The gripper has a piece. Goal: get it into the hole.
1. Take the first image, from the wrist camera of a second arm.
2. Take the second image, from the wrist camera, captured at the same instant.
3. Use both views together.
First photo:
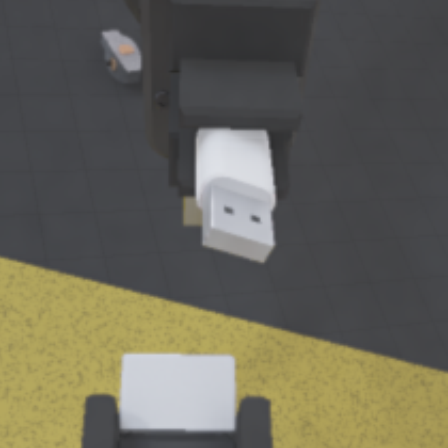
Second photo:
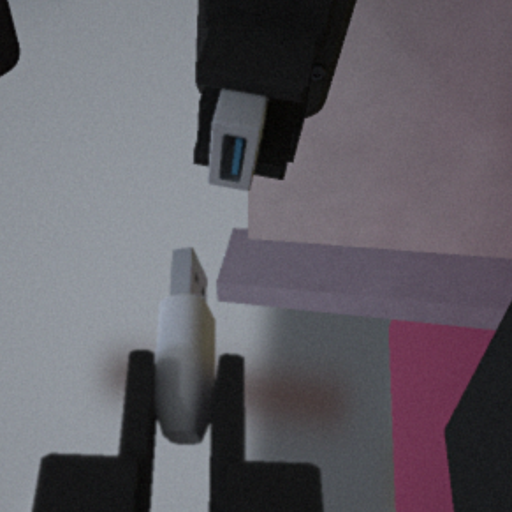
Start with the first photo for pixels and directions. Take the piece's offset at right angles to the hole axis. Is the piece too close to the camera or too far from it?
Too close
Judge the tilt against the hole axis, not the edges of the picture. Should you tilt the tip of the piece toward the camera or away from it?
away
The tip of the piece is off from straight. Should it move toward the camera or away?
away
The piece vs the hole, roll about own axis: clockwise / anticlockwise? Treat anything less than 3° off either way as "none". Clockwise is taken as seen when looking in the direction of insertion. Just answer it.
anticlockwise
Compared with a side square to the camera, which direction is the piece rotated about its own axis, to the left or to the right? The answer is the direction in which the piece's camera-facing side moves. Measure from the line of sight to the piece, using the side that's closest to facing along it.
right
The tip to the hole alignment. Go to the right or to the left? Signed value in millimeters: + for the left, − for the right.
10
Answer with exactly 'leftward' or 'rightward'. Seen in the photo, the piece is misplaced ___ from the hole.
rightward
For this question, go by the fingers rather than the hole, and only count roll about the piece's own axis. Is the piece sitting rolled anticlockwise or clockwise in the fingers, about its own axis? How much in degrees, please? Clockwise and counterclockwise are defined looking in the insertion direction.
anticlockwise, 18°
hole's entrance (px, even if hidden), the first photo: (178,368)
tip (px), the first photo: (238,245)
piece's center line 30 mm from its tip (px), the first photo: (232,147)
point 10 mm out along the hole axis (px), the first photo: (179,317)
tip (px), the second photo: (190,264)
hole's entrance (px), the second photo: (232,159)
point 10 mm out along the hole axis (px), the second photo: (224,192)
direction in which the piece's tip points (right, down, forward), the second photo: [0.03, -0.89, 0.46]
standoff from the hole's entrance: 22 mm
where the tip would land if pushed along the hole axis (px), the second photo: (210,189)
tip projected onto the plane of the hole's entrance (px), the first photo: (242,357)
